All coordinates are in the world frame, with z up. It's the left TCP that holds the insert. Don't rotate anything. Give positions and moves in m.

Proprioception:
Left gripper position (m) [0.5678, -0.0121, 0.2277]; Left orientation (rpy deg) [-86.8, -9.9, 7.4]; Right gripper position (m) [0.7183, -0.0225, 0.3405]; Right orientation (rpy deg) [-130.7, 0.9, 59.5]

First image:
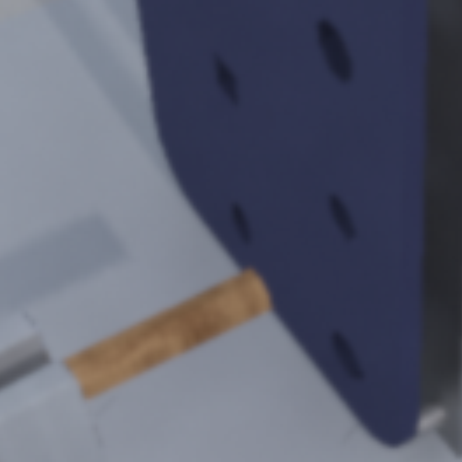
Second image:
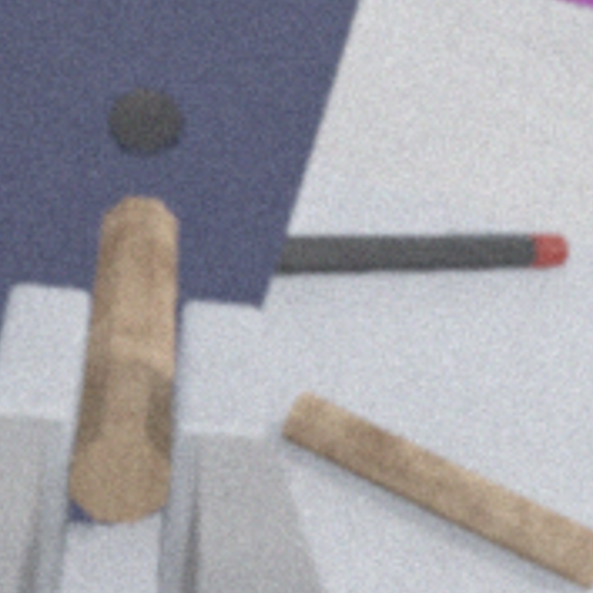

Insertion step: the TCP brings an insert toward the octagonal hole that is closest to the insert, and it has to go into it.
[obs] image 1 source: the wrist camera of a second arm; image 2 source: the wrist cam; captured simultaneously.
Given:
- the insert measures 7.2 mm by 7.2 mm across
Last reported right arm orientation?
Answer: [-130.7, 0.9, 59.5]
